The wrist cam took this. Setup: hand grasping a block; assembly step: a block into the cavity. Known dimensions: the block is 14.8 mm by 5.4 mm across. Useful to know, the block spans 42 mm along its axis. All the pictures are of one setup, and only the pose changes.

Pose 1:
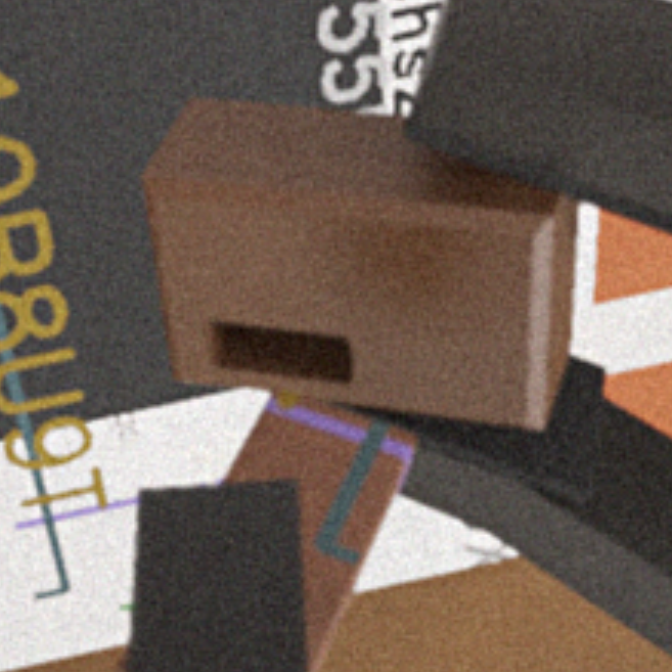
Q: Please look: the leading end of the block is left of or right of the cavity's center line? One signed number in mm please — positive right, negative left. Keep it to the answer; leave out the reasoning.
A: +8.8
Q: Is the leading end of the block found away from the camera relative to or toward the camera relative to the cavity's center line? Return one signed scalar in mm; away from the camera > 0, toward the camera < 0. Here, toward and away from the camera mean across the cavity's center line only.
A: -5.1

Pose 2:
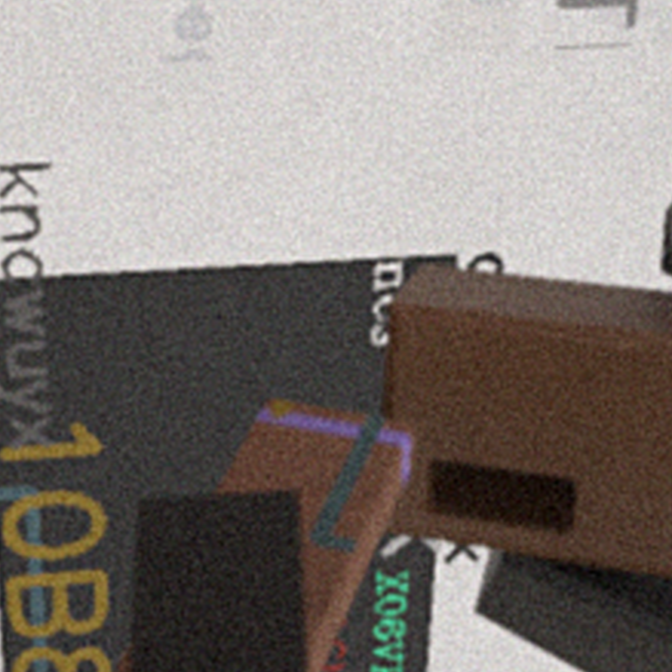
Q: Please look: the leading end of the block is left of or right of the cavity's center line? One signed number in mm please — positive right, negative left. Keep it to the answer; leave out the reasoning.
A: -13.9
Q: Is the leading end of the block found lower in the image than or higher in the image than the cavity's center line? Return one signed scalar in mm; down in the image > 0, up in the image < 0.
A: -9.6

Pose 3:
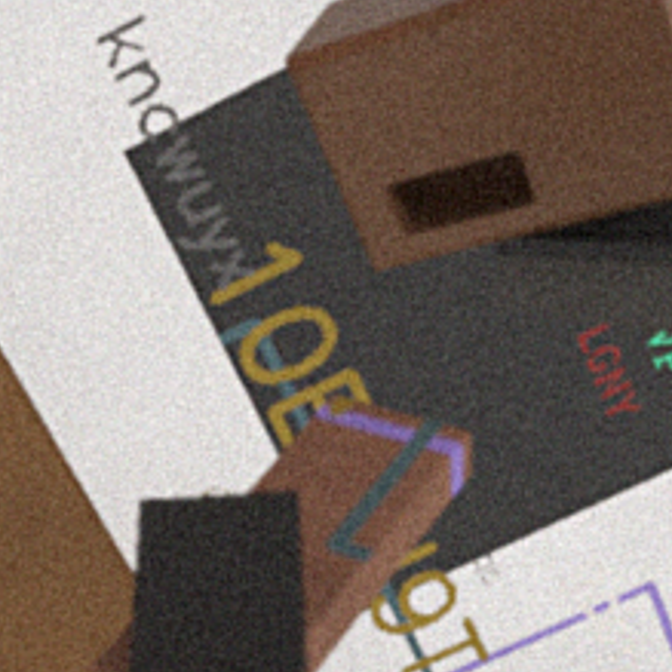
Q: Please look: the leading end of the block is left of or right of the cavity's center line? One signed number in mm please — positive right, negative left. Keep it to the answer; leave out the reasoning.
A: +6.6
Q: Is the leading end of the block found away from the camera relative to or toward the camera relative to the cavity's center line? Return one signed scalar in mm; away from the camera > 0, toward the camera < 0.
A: +6.1

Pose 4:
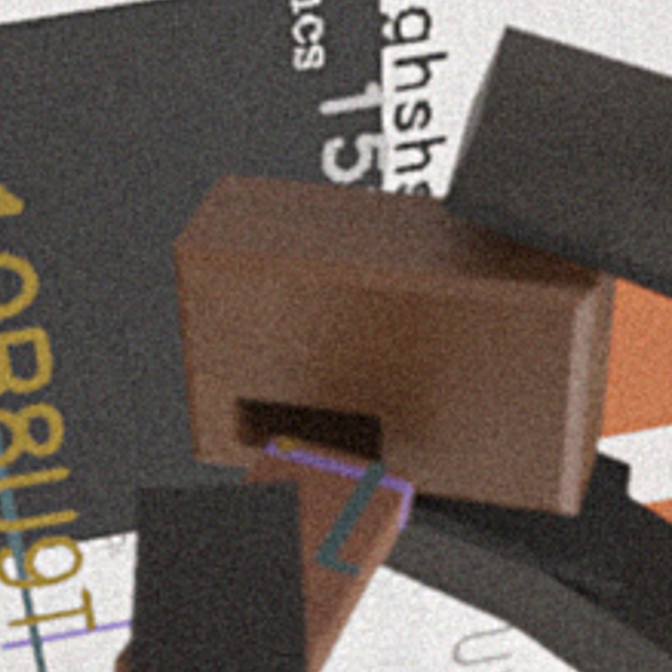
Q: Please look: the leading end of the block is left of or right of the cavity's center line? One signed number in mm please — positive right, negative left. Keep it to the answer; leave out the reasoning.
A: +5.1

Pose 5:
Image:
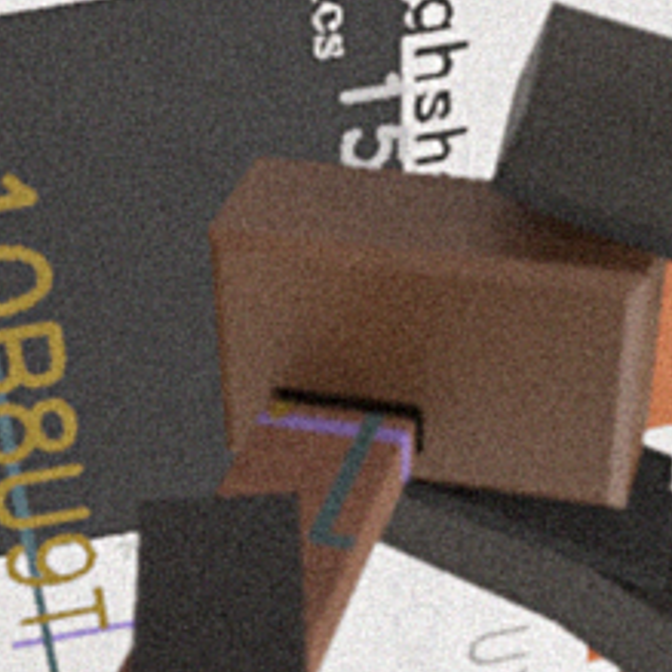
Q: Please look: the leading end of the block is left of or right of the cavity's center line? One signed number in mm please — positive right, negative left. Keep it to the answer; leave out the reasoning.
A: 0.0
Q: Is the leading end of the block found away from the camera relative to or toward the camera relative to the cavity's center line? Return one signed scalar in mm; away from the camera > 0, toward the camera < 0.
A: 0.0

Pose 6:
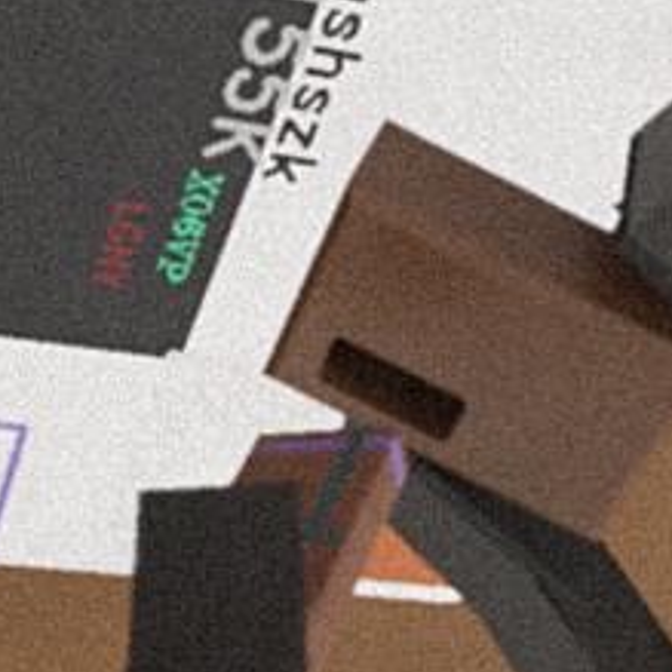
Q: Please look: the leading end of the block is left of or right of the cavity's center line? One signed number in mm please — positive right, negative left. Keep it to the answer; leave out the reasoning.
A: -2.6
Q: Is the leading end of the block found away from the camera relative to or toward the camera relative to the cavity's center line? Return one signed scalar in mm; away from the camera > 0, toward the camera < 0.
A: -1.2
